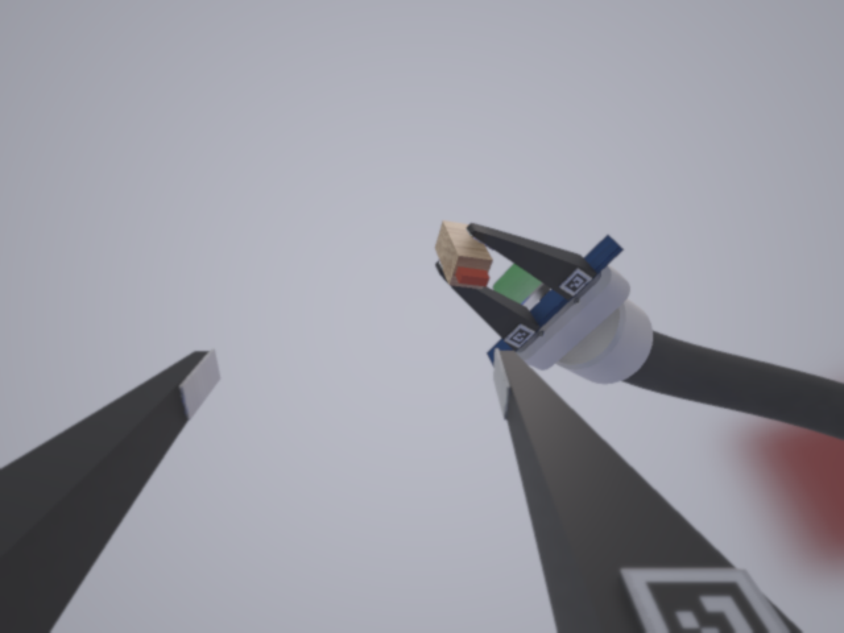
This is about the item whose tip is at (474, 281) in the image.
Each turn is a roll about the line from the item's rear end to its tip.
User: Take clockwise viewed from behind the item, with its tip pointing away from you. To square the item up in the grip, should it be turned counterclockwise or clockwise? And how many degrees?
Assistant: 24° counterclockwise
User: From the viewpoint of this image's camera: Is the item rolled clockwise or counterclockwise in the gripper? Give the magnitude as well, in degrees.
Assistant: 24° counterclockwise
